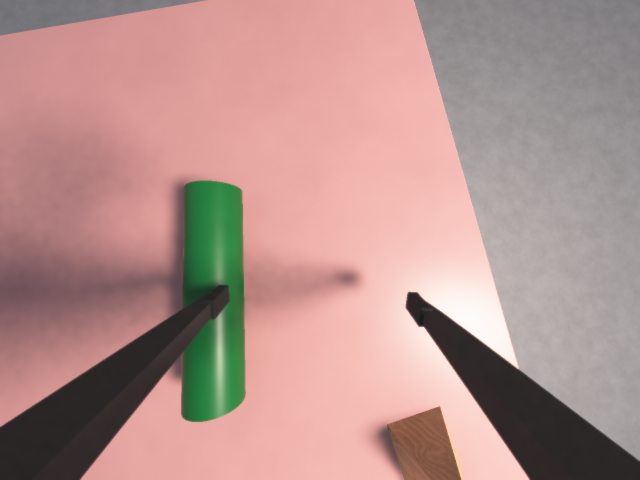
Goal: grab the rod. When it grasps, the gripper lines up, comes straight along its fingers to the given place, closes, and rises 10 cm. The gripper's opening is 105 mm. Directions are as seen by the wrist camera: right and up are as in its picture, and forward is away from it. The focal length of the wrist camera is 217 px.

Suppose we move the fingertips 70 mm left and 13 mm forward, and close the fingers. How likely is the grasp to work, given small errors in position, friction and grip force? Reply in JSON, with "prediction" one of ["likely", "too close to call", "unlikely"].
{"prediction": "likely"}
